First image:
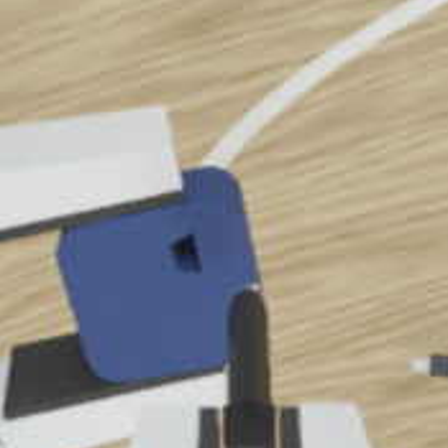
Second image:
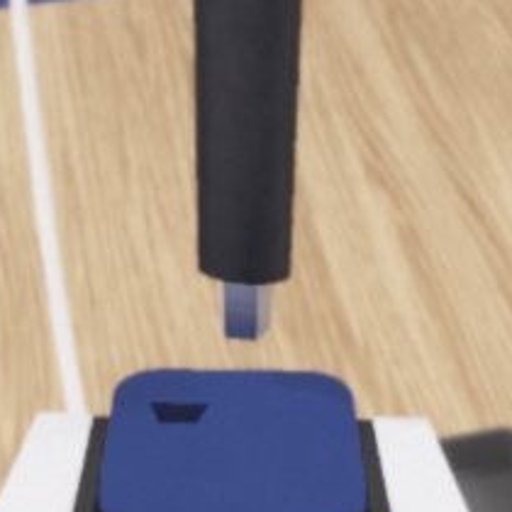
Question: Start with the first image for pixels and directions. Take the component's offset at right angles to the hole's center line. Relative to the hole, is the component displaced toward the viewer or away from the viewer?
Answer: Away from the viewer
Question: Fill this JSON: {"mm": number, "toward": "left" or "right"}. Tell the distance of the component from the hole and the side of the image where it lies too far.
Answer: {"mm": 8.8, "toward": "right"}
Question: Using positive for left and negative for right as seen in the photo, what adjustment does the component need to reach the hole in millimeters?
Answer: +8.8 mm
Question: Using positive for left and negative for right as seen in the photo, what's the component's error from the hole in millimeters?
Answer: -8.8 mm
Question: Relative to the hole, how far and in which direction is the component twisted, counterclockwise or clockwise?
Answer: It's twisted 11° clockwise.
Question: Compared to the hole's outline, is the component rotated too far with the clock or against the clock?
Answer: with
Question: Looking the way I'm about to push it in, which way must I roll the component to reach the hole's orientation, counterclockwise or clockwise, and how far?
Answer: Counterclockwise, 11°.
